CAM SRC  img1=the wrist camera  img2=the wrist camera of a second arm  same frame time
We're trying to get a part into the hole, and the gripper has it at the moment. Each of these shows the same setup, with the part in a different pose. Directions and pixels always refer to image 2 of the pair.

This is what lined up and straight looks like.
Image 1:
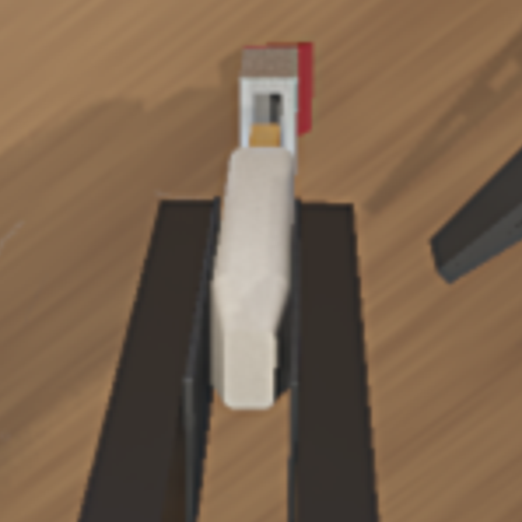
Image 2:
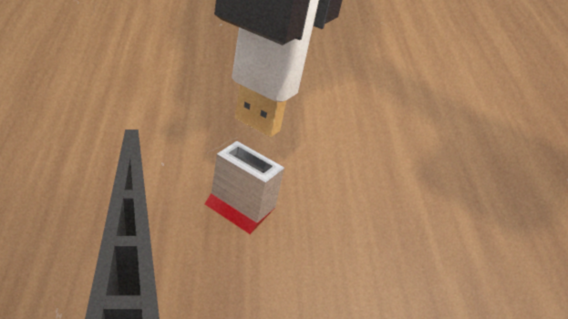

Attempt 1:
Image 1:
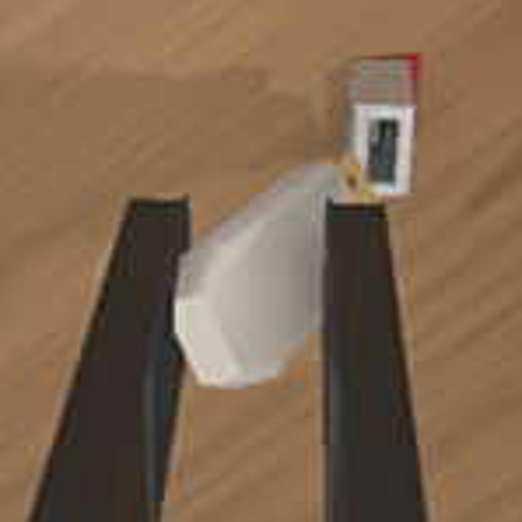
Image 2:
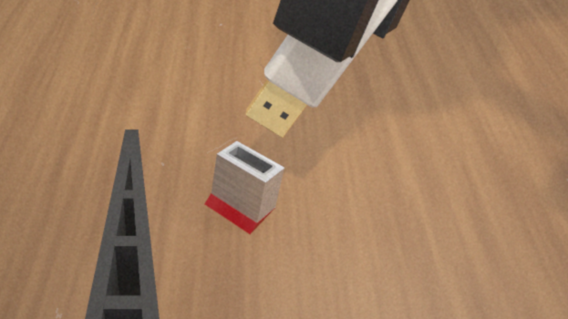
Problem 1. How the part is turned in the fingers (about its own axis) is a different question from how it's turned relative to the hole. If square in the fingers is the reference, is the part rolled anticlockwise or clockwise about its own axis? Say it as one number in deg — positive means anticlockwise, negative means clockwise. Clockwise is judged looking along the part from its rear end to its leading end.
28

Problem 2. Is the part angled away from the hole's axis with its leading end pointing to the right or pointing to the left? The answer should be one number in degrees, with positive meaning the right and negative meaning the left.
-23
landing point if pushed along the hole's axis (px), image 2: (258, 153)
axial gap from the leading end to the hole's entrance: 10.1 mm

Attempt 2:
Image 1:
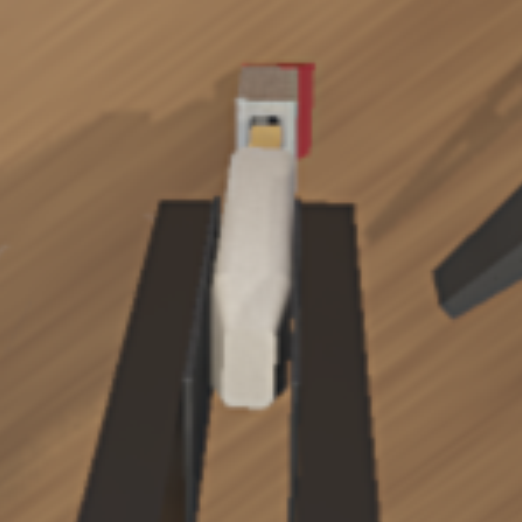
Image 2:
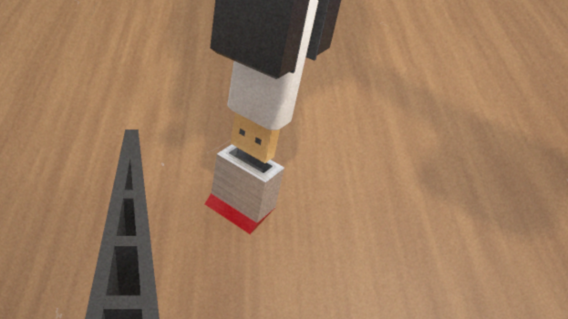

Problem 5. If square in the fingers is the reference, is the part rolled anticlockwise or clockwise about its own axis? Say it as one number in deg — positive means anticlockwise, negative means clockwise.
-1

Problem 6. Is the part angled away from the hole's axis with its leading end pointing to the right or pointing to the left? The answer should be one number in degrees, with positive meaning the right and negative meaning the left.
0
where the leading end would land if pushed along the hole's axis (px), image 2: (250, 159)
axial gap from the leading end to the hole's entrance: 3.2 mm
